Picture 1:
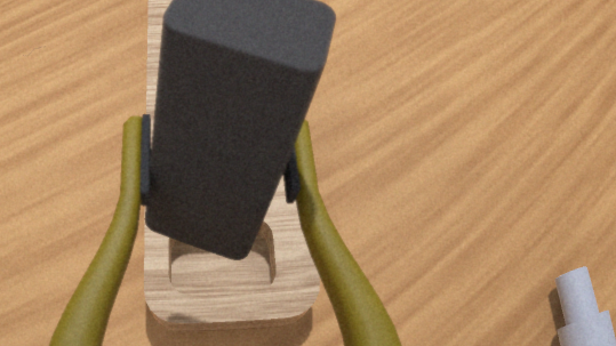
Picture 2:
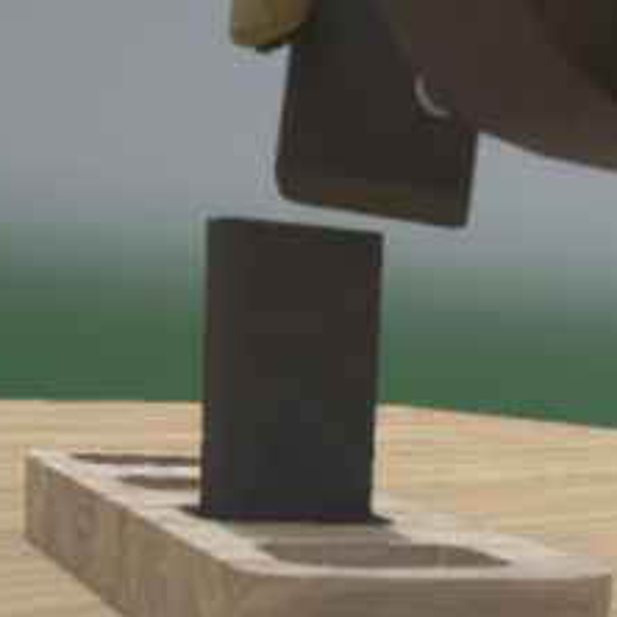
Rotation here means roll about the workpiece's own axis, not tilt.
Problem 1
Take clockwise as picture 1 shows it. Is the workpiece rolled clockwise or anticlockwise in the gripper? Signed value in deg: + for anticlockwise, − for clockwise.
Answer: -21.1

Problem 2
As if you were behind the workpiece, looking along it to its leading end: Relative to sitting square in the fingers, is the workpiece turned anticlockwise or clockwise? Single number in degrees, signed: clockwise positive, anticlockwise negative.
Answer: 21.1

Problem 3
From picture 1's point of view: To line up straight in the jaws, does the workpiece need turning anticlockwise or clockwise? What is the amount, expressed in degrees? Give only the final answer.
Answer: anticlockwise, 21.1°

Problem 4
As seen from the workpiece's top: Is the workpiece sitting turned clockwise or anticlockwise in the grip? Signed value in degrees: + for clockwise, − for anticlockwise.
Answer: 21.1
